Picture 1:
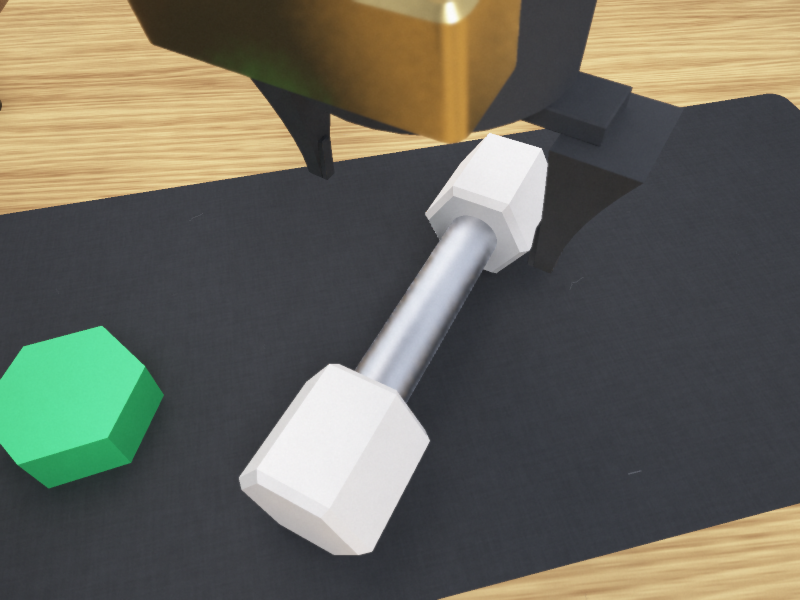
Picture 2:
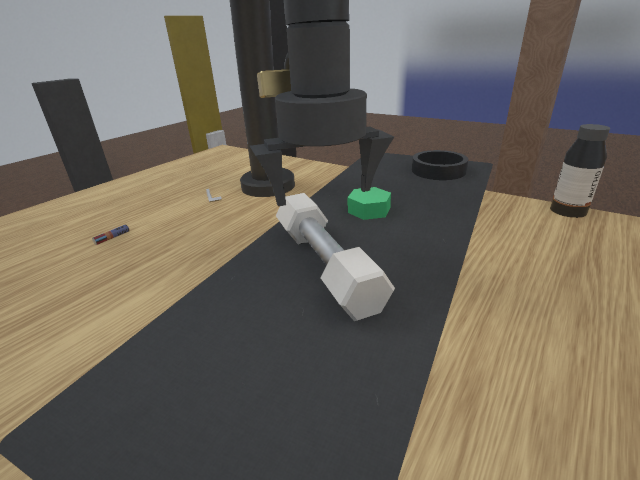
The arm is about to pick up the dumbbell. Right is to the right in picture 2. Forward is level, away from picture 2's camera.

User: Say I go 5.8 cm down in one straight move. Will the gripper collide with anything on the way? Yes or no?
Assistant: No
